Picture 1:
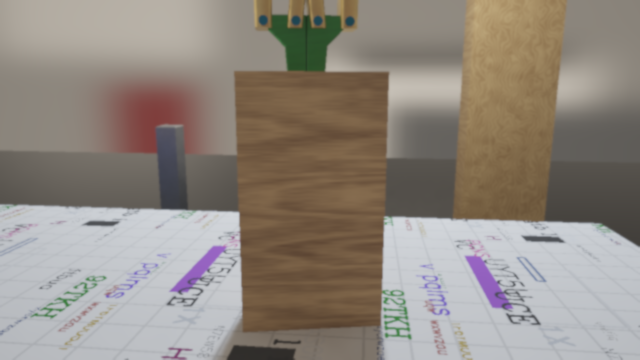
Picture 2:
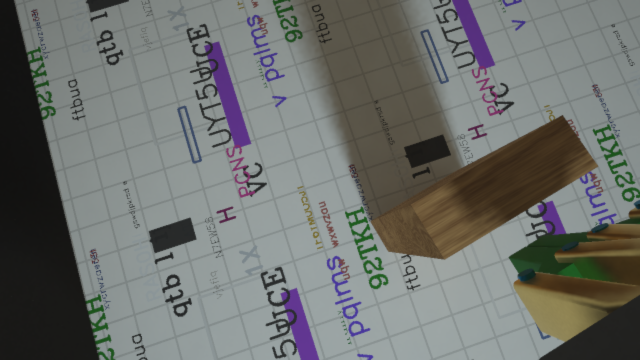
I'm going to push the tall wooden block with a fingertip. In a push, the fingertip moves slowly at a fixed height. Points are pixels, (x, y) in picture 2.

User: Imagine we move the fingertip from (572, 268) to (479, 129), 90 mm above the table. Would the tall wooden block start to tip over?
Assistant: Yes.
